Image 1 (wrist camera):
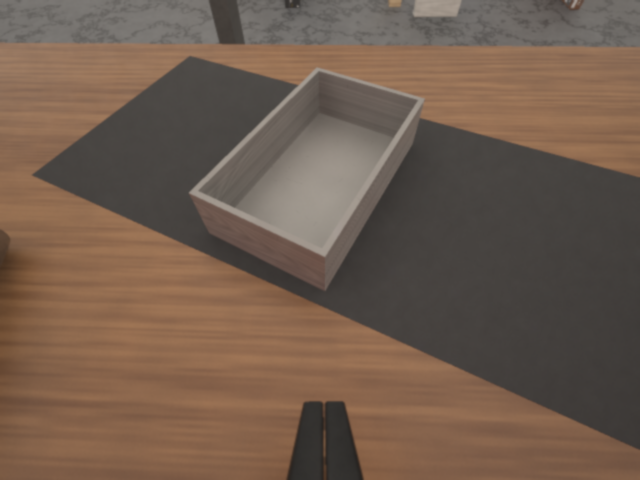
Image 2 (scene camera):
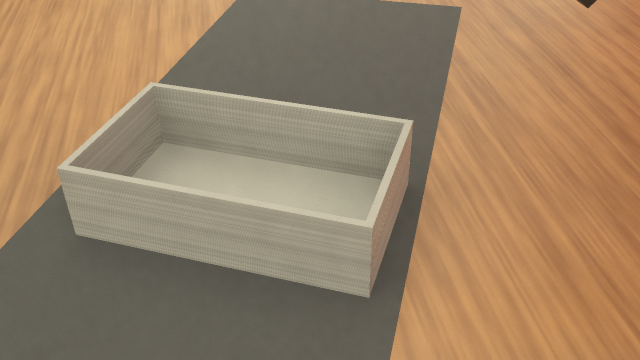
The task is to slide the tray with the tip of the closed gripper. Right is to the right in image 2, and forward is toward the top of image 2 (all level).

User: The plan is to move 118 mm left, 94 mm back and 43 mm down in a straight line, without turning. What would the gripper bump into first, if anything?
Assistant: Nothing
